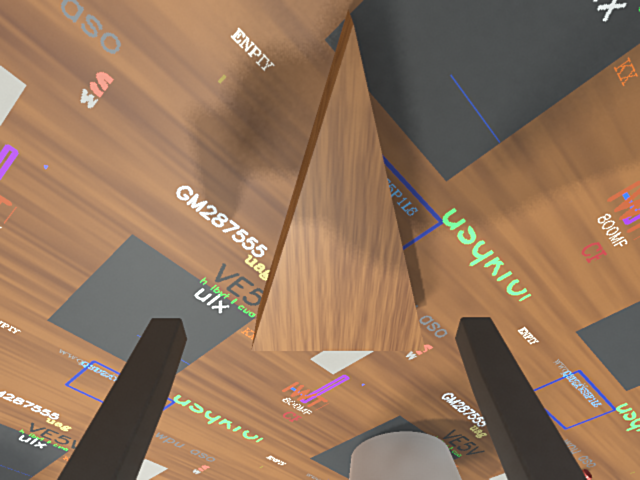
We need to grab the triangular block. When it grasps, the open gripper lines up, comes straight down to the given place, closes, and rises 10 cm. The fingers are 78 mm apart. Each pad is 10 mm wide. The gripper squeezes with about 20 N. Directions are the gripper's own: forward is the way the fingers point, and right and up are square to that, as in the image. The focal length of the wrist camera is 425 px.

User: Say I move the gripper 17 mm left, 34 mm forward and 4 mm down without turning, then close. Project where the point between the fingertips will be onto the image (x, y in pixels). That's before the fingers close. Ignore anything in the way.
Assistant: (274, 262)

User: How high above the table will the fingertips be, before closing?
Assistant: 17 mm

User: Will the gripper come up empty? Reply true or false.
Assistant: true

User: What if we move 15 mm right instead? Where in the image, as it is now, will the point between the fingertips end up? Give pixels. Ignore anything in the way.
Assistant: (374, 329)
